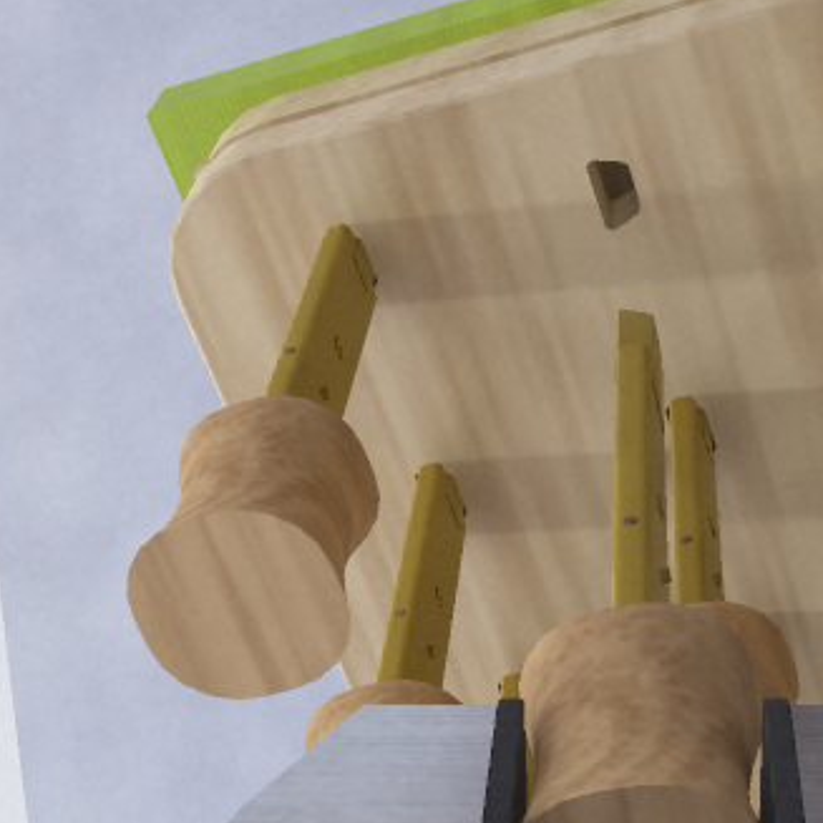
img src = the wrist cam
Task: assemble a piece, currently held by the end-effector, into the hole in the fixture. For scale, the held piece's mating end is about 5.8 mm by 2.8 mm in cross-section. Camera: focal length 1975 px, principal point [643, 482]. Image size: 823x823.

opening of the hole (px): [615, 192]
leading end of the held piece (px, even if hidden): [640, 336]
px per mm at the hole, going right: 11.8
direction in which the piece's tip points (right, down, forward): [0.00, -0.48, 0.88]
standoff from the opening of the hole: 20.6 mm
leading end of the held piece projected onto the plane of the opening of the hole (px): [639, 235]
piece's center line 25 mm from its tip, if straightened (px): [641, 495]
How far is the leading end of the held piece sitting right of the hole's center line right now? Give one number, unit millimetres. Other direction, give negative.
2.1
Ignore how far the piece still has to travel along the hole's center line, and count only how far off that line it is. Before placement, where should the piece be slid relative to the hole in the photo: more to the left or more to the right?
It should be slid more to the left.
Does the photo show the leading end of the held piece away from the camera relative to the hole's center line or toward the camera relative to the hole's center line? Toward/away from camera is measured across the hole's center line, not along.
away
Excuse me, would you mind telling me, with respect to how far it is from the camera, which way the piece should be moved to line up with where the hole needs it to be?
Nearer the camera
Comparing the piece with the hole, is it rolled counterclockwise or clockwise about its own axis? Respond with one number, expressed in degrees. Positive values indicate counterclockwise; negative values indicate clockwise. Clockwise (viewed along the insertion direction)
-6
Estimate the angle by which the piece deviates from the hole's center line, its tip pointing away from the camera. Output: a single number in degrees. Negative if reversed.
0
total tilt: 0°
